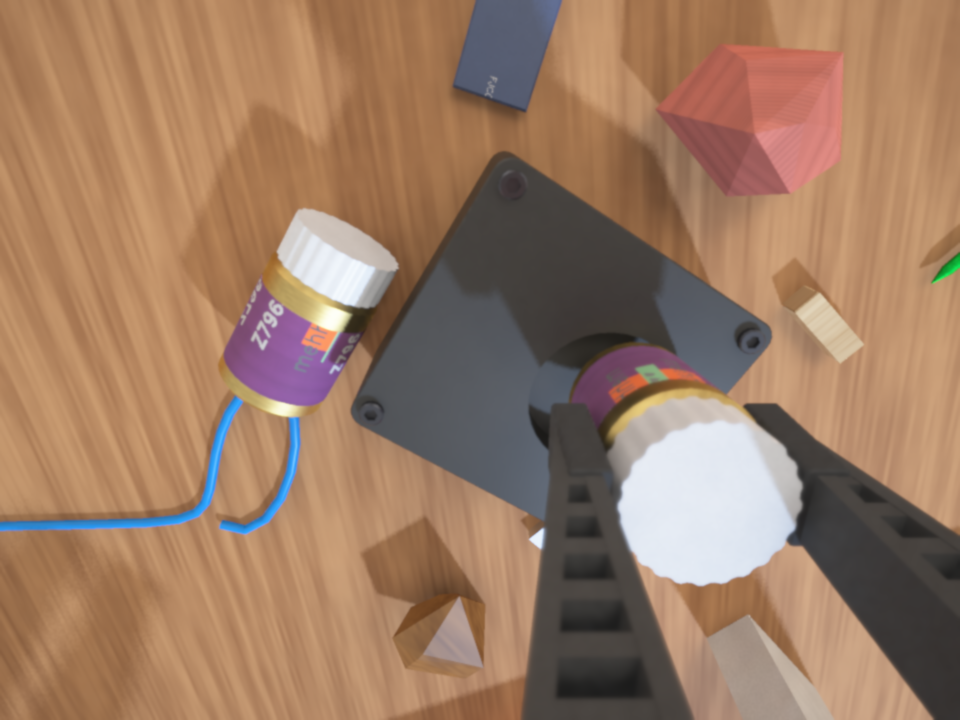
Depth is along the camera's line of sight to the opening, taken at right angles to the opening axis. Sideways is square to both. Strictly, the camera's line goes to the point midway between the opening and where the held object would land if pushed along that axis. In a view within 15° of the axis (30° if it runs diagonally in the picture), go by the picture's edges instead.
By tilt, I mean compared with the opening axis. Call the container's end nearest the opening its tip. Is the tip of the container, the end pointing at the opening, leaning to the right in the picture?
No

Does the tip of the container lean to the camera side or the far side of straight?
It leans to the far side, by 6°.

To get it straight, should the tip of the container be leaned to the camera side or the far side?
Lean it 6° to the camera side.

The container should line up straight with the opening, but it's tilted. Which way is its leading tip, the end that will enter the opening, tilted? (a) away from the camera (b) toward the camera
a

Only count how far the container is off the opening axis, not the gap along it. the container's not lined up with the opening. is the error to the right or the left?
to the right

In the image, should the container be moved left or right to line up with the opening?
Left

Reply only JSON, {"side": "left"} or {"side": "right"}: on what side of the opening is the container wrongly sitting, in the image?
{"side": "right"}
